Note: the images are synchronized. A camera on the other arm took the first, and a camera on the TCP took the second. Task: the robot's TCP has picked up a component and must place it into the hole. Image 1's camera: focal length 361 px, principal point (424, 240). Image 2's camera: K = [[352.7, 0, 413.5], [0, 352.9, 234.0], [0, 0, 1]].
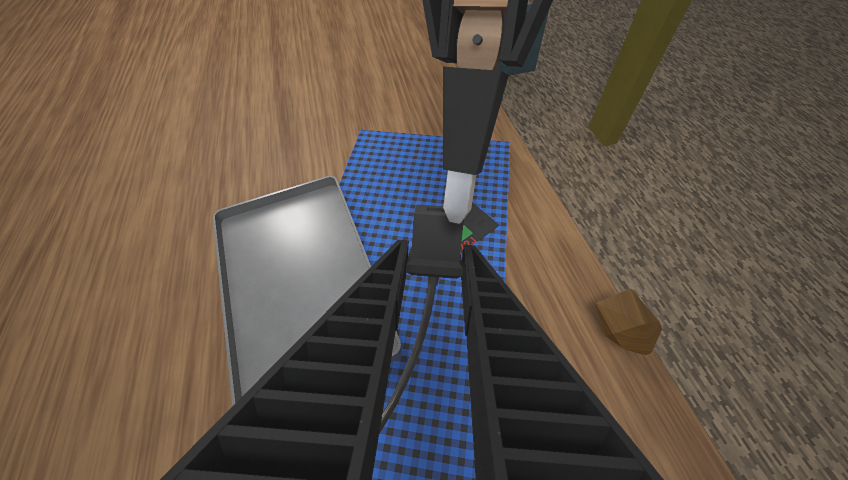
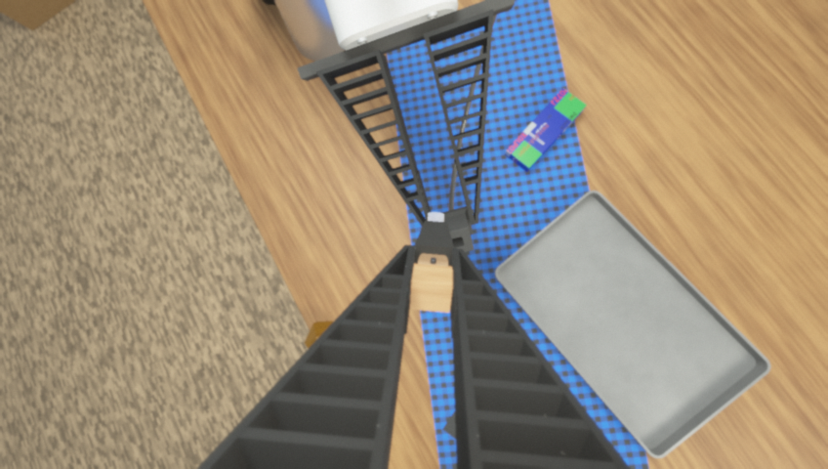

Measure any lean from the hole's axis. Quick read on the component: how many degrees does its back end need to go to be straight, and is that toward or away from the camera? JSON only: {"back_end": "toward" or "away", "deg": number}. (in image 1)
{"back_end": "away", "deg": 3}
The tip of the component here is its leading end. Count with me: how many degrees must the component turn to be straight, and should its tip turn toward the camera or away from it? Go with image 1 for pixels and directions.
3 degrees, toward the camera.
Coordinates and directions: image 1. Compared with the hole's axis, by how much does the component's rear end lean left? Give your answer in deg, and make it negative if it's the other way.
-2
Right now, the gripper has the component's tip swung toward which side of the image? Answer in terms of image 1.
Left
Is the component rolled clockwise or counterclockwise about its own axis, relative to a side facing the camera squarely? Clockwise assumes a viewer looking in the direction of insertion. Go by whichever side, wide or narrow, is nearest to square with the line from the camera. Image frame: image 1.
Clockwise
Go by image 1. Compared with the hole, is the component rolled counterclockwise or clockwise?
Clockwise
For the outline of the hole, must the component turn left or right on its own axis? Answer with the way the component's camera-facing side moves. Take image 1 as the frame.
Right
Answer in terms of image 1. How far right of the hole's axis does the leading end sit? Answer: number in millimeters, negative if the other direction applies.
5.9
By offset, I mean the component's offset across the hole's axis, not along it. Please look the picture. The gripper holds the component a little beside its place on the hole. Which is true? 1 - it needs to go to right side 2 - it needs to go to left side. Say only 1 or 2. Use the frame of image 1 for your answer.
2
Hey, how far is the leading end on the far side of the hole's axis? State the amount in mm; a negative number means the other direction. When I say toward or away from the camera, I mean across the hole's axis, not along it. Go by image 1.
-19.7
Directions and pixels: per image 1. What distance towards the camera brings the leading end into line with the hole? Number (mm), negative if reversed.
-19.7
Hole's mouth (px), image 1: (438, 209)
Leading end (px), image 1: (455, 221)
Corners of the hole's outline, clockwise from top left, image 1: (427, 207), (450, 208), (451, 212), (426, 210)
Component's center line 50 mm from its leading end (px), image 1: (480, 44)
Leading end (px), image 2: (436, 214)
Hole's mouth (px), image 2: (455, 243)
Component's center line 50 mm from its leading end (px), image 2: (432, 267)
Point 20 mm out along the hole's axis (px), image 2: (458, 264)
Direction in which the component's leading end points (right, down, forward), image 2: [0.08, -0.46, 0.89]
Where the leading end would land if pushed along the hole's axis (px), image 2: (436, 213)
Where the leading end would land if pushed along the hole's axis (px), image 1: (455, 224)
